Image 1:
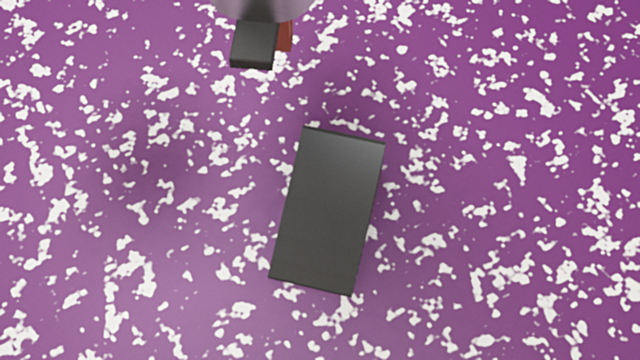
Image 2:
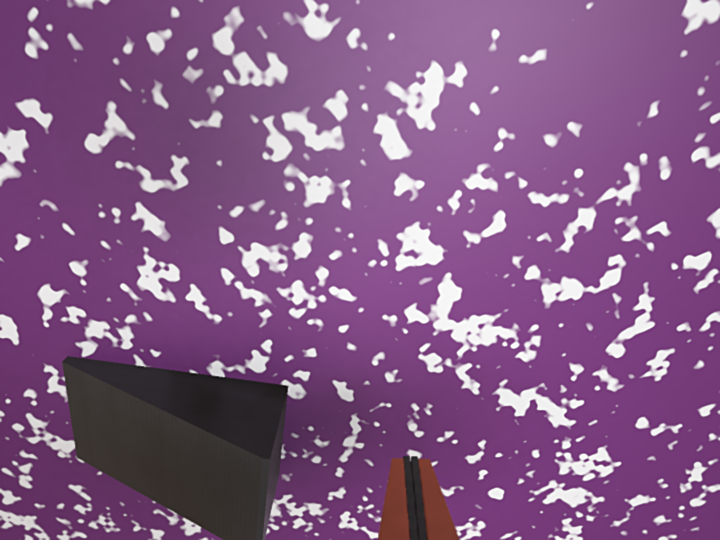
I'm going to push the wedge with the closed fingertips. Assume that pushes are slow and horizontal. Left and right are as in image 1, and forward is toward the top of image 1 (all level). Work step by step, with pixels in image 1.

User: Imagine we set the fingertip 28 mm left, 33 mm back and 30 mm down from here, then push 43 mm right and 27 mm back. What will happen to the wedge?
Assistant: Center of mass: [331, 196]
Path: [228, 132] to [311, 178]
The line of the push goes through the center of mass.
That leaves almost no lever to turn it.
Answer: It slides along with almost no turn.
